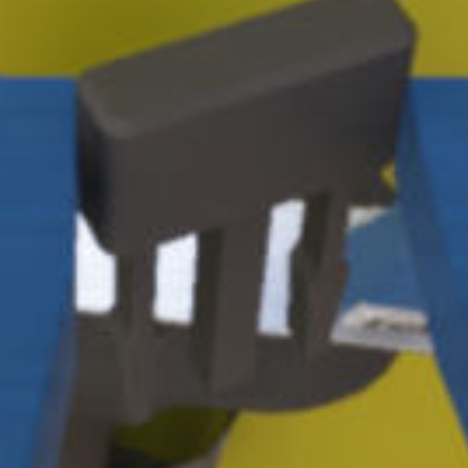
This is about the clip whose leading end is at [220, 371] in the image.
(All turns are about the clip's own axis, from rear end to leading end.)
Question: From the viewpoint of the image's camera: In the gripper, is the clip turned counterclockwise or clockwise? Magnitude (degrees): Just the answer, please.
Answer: 23° counterclockwise
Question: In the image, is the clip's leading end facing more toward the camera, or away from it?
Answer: away
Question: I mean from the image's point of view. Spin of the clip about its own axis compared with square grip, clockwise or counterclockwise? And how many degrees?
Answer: 23° counterclockwise
